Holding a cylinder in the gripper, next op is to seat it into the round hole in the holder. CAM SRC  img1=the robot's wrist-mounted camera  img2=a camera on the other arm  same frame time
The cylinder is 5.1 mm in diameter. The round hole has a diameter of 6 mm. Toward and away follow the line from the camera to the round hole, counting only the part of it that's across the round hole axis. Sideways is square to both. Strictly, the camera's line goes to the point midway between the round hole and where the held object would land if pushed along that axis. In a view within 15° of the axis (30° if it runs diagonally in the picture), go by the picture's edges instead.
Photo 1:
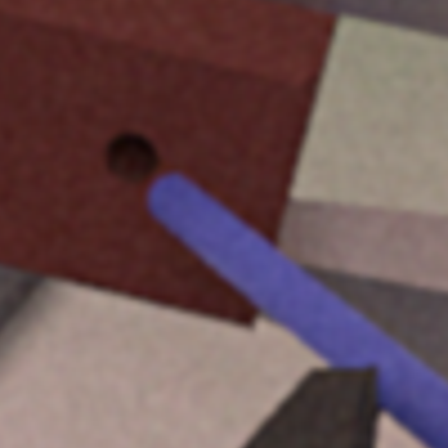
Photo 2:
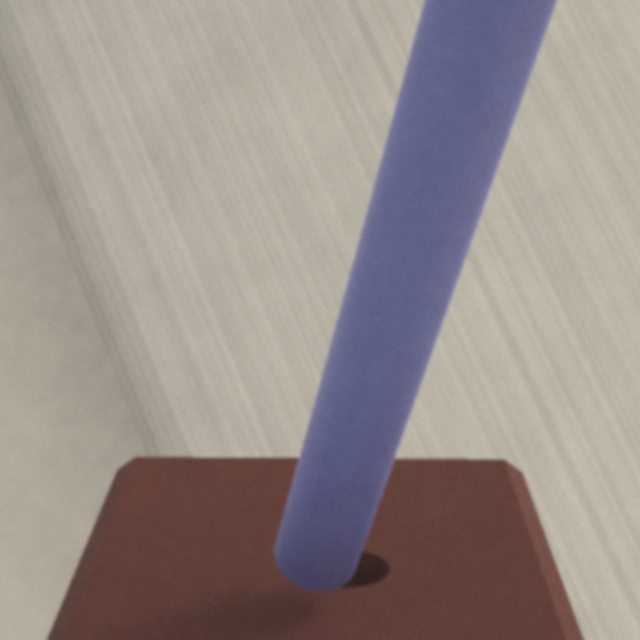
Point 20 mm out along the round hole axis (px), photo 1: (87, 241)
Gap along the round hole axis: 3 mm
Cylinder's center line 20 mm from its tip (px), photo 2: (382, 343)
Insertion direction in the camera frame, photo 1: [0.01, -0.50, 0.87]
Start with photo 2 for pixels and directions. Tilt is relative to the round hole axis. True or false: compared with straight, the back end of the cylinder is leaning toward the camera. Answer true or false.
true
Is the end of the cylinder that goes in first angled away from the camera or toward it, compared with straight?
away
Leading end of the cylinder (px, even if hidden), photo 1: (169, 196)
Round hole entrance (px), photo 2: (344, 568)
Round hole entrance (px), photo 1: (131, 158)
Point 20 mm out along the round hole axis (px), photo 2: (347, 264)
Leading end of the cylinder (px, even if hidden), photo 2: (314, 559)
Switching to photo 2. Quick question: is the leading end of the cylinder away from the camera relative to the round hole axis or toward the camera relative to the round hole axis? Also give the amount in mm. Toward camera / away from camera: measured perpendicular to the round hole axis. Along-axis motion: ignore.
5 mm toward
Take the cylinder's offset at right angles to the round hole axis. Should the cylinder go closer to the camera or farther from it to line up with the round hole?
Farther
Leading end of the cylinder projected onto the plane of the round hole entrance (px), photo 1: (174, 185)
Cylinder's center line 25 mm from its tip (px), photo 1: (277, 285)
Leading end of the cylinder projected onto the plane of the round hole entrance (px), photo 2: (314, 602)
